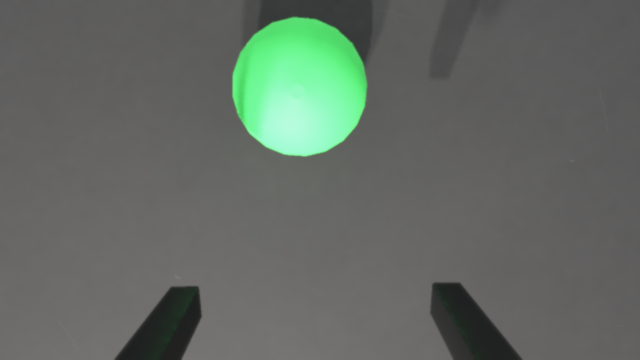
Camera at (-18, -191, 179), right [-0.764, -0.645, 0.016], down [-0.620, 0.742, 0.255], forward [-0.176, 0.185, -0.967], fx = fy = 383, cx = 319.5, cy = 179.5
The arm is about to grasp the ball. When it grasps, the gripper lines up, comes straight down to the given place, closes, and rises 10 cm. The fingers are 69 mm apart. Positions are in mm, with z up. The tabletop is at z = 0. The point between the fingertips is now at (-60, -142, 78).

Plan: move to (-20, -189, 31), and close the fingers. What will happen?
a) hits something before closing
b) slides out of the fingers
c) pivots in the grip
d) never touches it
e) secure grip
e

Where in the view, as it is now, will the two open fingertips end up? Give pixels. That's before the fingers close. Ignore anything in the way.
(221, 87) and (404, 86)

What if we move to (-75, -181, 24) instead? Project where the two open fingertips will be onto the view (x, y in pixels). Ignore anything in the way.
(320, 188) and (482, 187)

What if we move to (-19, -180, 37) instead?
(202, 105) and (390, 103)

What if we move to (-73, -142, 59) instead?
(245, 292) and (441, 289)

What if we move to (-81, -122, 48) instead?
(235, 324) and (410, 321)
